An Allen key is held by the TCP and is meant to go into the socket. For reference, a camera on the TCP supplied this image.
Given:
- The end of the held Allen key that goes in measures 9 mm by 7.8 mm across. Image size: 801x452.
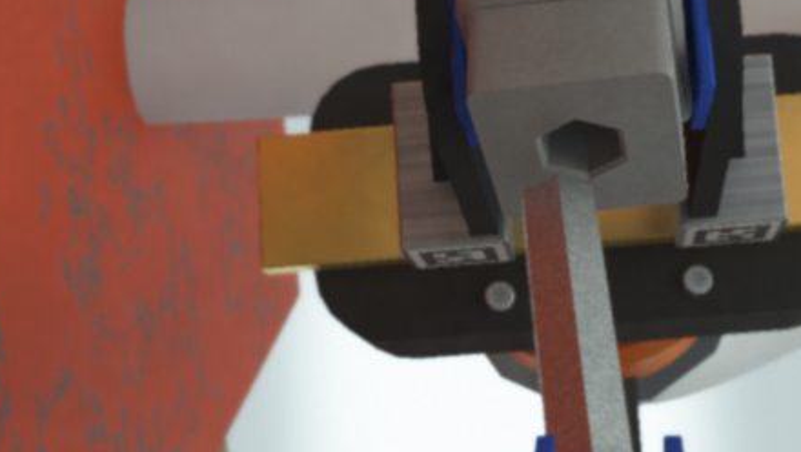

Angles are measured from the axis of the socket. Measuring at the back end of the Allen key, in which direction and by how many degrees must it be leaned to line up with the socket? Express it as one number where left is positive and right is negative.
+5°

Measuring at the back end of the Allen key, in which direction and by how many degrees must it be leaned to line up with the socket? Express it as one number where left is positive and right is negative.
+5°

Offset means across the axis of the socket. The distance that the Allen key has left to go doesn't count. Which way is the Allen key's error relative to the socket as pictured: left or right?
Left

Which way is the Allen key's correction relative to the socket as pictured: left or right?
Right

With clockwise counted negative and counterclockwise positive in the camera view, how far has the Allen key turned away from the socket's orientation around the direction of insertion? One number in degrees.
-10°

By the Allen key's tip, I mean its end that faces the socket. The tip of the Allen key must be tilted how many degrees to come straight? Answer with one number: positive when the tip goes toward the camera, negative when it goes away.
+9°

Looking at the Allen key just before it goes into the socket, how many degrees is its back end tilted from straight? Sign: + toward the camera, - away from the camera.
+9°

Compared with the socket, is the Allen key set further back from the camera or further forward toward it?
Further back
